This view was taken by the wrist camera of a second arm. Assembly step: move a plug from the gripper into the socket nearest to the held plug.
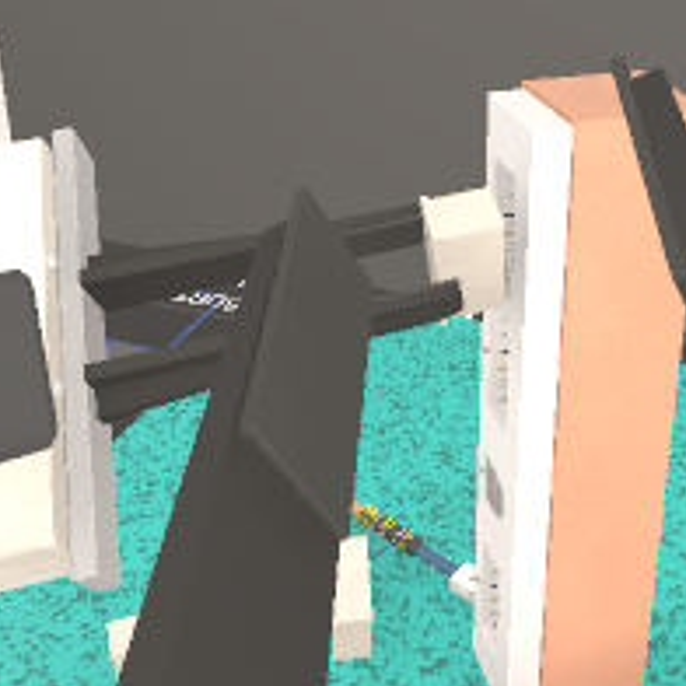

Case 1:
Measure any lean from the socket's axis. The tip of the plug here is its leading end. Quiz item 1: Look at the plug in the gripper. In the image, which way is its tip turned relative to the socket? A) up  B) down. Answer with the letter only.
A

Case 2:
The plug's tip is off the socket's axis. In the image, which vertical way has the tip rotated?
Up

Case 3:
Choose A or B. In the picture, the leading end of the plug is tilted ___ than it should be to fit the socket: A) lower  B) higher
B

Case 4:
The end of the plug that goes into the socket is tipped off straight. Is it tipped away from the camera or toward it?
toward

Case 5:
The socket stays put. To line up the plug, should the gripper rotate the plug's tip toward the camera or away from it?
Rotate the tip 11° away from the camera.

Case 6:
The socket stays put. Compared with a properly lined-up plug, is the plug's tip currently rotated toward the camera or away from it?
The tip is rotated 11° toward the camera.

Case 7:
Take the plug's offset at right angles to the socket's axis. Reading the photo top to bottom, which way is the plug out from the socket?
Toward the bottom

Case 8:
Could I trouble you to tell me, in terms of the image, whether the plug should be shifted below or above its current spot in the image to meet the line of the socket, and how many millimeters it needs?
Above, 4.9 mm
